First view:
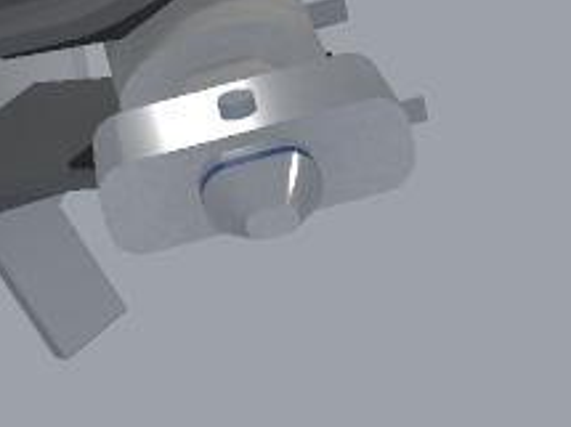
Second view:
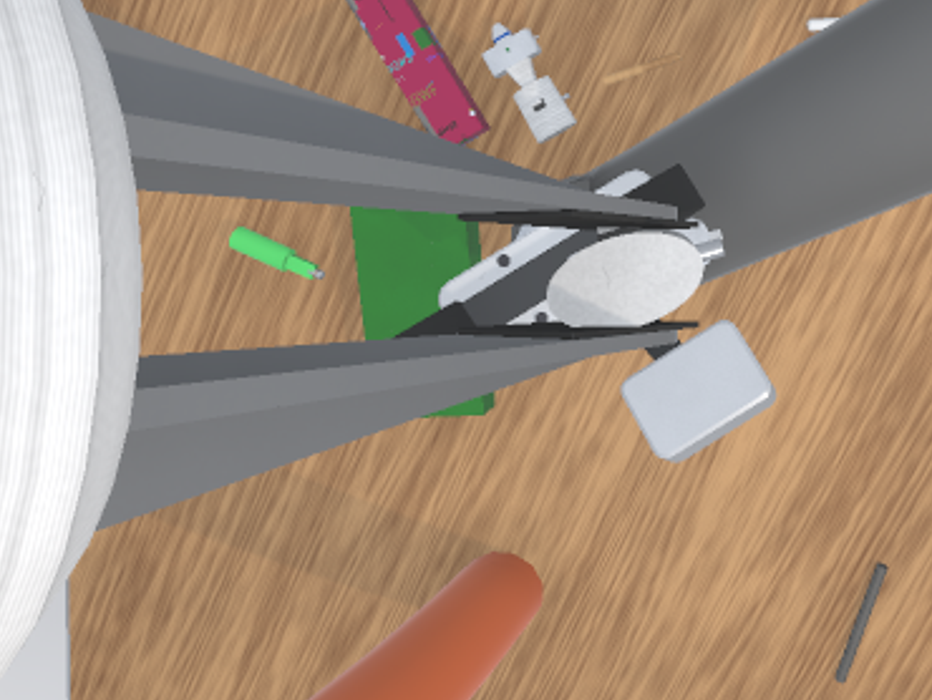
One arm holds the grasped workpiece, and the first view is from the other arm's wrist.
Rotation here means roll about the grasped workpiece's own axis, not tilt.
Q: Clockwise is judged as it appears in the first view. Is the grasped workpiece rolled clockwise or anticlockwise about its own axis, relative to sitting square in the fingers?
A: Clockwise

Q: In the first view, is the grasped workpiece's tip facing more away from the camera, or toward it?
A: Toward

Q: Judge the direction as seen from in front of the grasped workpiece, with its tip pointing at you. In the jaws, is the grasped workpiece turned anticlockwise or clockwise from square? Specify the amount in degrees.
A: Clockwise, 16°

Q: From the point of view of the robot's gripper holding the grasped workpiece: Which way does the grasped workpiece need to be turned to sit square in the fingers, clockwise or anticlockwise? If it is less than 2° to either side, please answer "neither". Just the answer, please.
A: Clockwise
